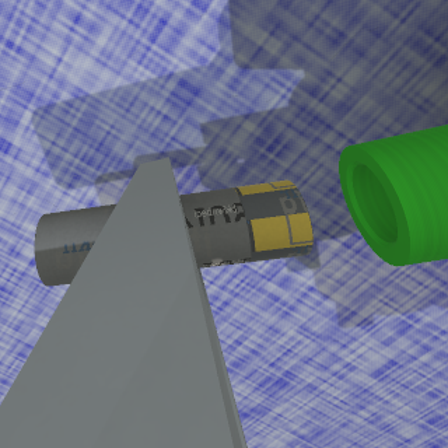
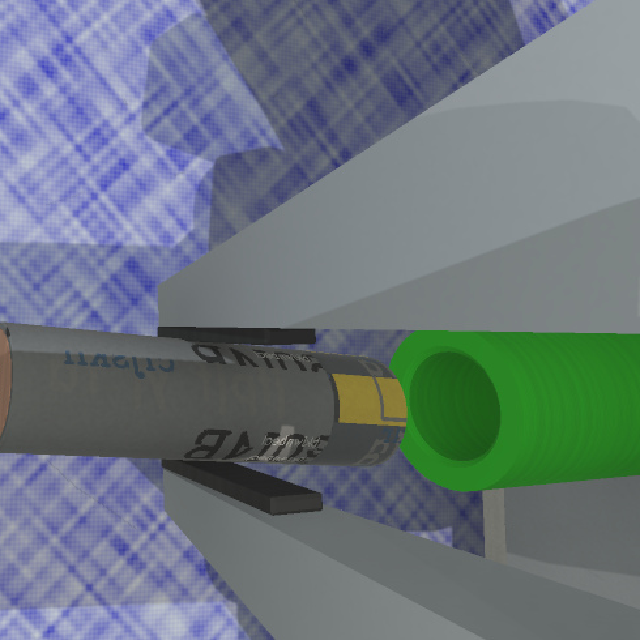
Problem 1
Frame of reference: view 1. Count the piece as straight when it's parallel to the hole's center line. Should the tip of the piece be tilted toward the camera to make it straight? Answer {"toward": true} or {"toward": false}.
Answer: {"toward": true}
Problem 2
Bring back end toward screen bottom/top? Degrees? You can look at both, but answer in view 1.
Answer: Toward screen bottom, 3°
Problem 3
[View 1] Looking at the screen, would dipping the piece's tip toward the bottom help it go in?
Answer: No
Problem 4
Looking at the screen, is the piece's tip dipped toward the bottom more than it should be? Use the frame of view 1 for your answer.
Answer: Yes
